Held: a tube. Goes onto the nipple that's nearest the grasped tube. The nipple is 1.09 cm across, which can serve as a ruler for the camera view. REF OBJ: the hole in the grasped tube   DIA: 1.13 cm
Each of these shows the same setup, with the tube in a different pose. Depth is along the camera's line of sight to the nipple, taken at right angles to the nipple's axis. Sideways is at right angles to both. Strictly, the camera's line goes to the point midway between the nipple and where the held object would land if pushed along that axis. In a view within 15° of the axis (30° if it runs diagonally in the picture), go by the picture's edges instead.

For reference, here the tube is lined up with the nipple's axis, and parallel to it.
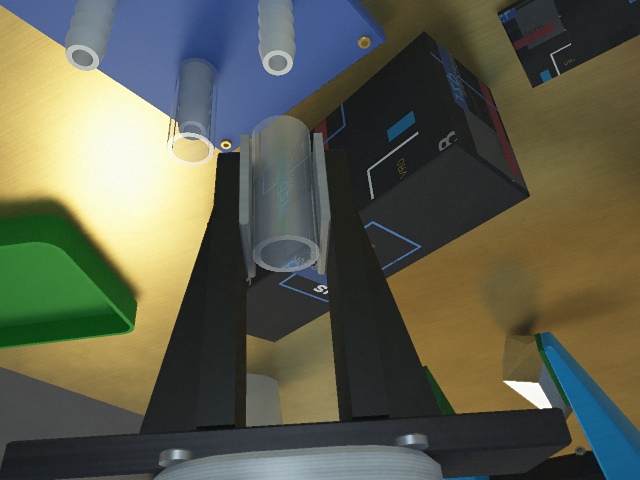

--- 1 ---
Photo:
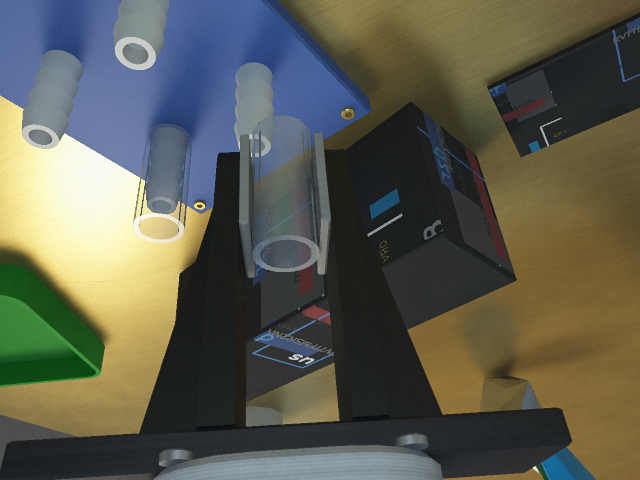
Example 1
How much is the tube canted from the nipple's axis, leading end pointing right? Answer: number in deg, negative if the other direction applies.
0.0
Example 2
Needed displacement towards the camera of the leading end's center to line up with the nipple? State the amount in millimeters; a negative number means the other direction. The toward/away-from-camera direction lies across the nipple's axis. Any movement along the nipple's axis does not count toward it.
-6
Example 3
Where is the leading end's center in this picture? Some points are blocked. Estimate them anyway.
(281, 136)
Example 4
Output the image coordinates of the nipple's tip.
(254, 145)
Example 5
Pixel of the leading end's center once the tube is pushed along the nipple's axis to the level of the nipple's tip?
(280, 128)

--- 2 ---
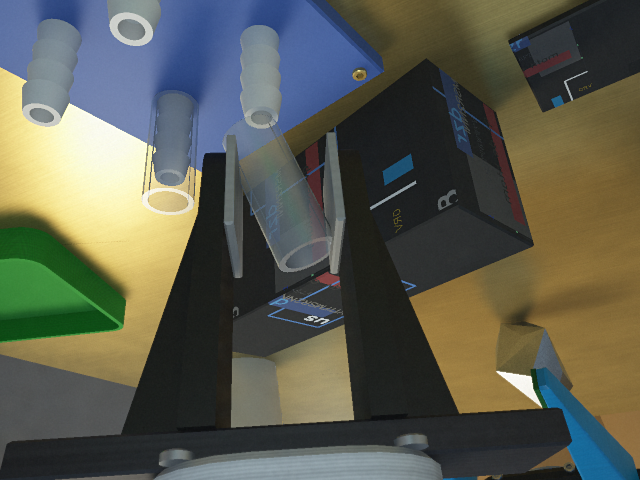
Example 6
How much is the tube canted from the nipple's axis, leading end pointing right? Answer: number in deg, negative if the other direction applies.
-21.0
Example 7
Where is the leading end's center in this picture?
(249, 134)
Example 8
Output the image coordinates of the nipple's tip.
(261, 117)
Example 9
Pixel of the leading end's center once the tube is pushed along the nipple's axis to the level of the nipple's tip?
(249, 117)

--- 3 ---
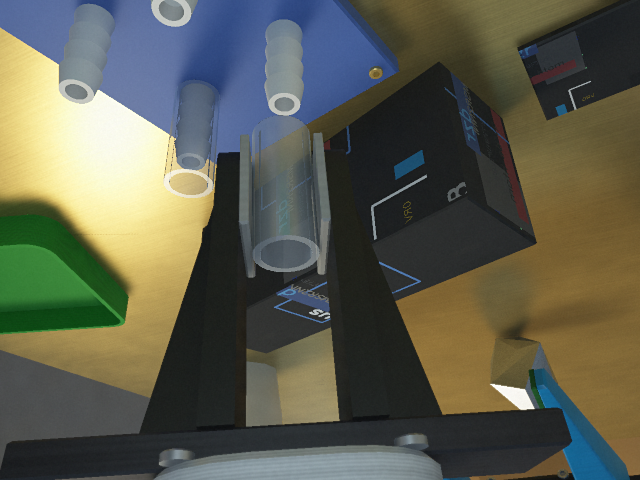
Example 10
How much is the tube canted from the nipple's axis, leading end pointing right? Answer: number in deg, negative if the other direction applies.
-1.7
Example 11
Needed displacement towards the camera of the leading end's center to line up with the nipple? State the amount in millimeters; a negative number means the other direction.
-2
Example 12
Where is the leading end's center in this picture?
(281, 136)
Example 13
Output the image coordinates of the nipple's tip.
(284, 104)
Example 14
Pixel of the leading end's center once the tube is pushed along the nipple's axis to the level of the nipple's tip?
(280, 99)

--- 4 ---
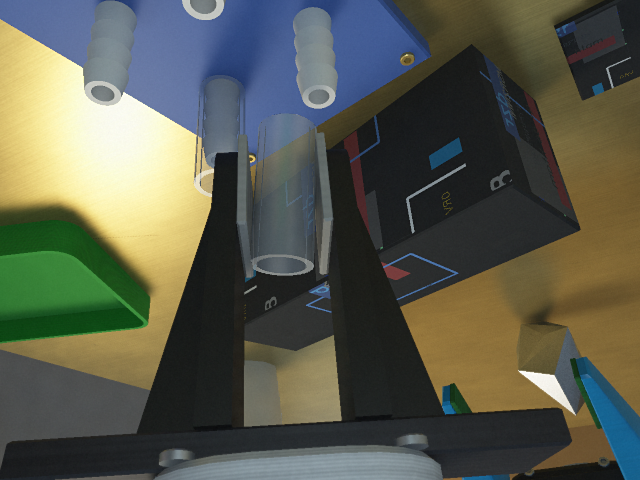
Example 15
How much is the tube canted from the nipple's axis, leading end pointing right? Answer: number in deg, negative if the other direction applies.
+5.0
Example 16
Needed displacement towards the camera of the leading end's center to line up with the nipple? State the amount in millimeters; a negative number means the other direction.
+1
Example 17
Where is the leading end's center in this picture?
(287, 129)
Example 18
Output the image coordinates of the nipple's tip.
(318, 96)
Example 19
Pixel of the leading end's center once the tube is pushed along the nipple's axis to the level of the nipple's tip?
(286, 103)

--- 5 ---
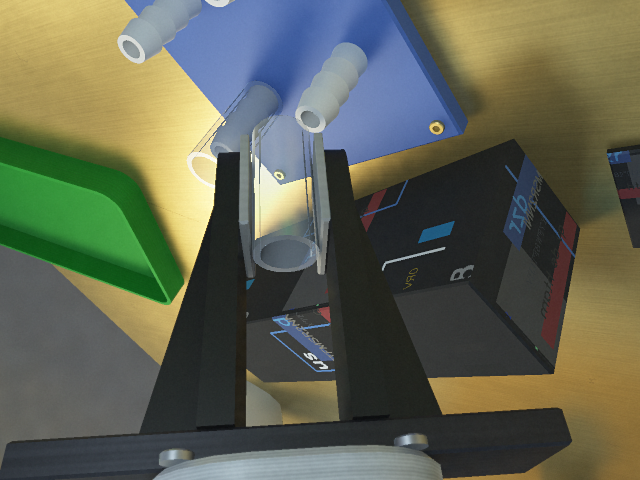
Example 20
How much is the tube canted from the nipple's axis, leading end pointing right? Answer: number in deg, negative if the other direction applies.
-25.3
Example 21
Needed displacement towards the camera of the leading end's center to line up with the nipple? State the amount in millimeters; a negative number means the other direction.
+3
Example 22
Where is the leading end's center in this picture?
(281, 136)
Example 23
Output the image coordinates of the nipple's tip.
(310, 119)
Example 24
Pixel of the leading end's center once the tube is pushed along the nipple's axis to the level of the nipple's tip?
(293, 118)

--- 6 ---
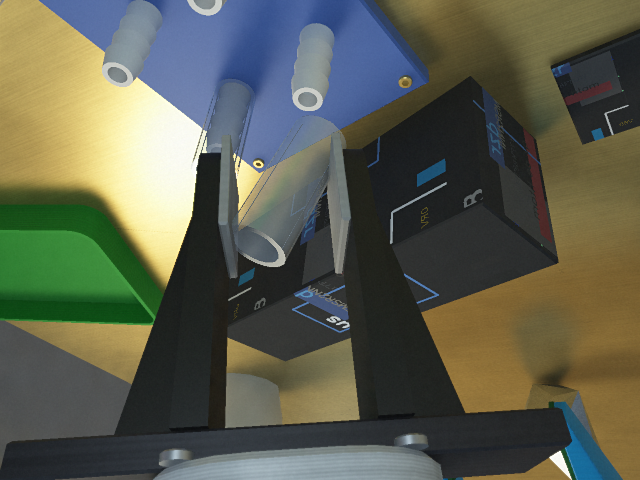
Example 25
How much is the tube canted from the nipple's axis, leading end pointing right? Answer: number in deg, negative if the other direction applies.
+17.7
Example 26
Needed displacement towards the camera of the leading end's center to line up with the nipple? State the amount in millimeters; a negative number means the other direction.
-5
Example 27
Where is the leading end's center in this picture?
(320, 137)
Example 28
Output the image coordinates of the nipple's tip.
(307, 99)
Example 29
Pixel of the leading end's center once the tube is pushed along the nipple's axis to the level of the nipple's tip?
(326, 88)

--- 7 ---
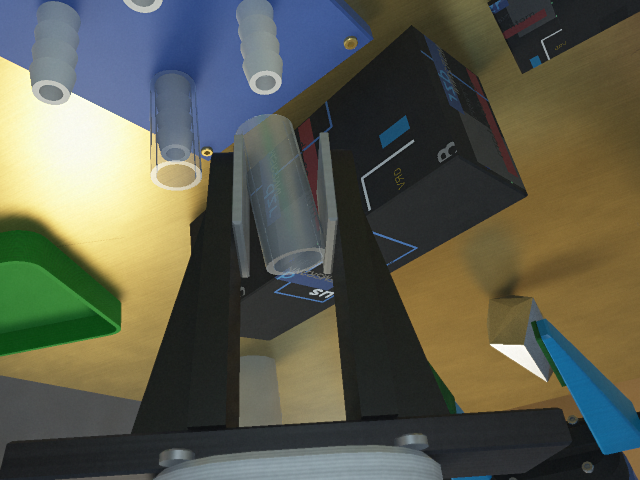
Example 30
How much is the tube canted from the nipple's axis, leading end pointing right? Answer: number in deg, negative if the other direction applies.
-5.3
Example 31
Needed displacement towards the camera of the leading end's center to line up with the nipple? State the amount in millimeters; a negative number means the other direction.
0
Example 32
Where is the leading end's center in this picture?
(263, 131)
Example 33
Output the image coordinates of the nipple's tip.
(265, 83)
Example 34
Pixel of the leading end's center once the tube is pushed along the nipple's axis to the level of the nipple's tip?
(257, 84)
